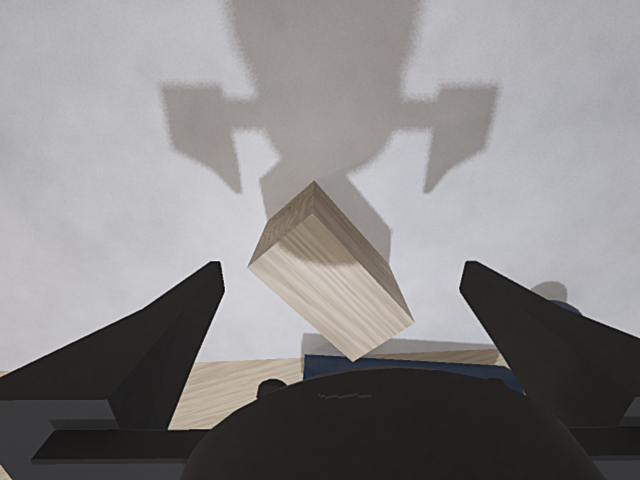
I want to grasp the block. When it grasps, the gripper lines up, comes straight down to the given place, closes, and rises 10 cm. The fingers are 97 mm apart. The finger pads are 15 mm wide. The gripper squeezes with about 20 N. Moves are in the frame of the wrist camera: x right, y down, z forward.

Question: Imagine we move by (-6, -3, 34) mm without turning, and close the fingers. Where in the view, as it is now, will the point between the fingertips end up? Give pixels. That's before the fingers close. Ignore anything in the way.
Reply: (326, 261)

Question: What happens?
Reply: It's held firmly, and lifts cleanly.

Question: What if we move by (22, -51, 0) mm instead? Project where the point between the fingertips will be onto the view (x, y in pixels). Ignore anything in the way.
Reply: (397, 149)

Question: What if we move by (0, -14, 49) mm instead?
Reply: (336, 241)

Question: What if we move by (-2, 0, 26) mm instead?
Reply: (334, 269)

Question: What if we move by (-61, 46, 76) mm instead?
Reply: (241, 331)
